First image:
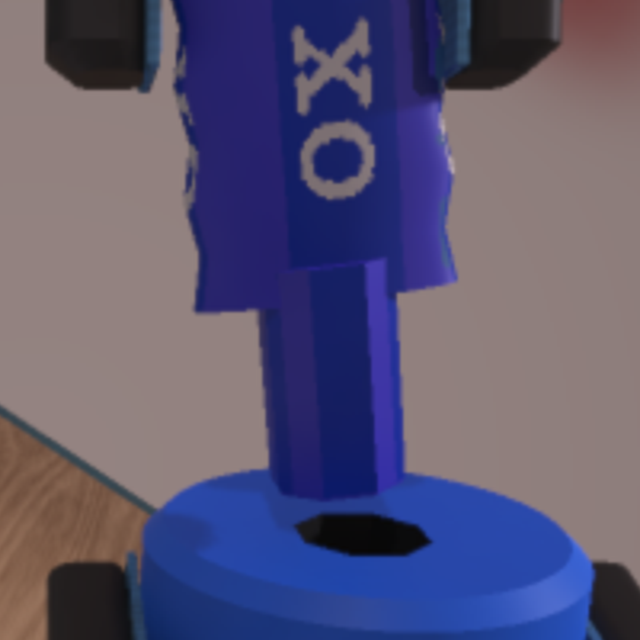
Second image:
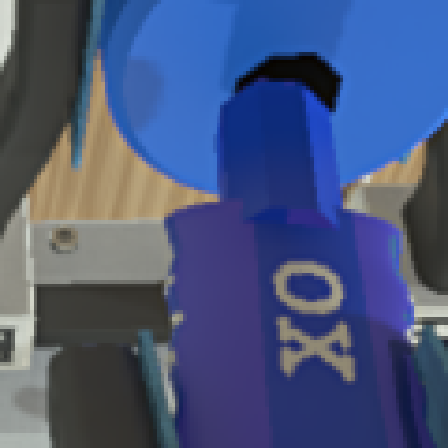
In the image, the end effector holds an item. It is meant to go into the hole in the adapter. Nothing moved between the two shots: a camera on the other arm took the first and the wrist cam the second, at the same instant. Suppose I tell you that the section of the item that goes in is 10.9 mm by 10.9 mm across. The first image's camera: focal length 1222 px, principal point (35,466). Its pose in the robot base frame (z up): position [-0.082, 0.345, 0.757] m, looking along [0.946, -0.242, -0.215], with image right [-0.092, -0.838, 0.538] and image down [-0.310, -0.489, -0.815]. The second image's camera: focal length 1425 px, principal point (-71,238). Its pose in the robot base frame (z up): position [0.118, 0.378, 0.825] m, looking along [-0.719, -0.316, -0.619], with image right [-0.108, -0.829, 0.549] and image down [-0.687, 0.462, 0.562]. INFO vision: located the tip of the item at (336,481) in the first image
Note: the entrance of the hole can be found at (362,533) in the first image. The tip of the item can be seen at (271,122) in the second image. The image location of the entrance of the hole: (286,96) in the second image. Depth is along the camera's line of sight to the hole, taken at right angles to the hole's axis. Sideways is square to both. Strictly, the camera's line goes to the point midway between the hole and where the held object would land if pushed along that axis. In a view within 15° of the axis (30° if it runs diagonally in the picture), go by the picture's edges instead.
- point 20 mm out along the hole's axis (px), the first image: (380,309)
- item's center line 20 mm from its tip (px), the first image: (322,253)
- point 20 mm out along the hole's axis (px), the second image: (325,228)
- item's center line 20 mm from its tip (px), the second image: (284,256)
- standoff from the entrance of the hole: 4.7 mm
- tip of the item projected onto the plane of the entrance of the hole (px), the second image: (262,93)
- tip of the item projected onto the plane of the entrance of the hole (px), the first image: (333,532)
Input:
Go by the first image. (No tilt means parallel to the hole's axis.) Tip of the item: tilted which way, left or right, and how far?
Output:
7° to the right
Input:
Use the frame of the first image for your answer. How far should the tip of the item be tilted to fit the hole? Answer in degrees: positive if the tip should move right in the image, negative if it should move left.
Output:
-7°
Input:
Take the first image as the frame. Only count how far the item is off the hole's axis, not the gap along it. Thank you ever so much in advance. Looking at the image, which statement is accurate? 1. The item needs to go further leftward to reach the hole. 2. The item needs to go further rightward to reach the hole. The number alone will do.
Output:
2
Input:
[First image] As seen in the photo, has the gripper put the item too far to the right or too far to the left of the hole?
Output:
It has put it too far to the left.
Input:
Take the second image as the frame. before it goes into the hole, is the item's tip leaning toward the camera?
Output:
no
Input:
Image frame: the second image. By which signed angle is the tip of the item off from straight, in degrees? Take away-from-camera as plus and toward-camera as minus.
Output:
+4°
